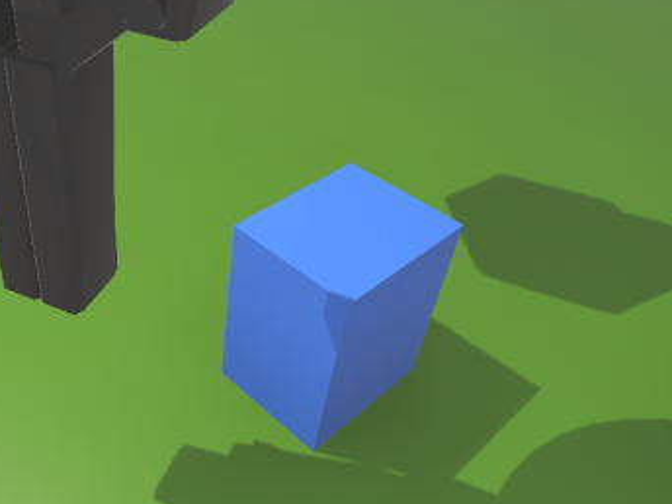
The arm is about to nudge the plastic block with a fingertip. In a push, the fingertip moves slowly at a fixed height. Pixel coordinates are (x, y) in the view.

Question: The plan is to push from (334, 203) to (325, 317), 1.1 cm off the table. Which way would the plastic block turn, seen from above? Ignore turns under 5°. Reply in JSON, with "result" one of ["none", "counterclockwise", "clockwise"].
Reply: {"result": "none"}
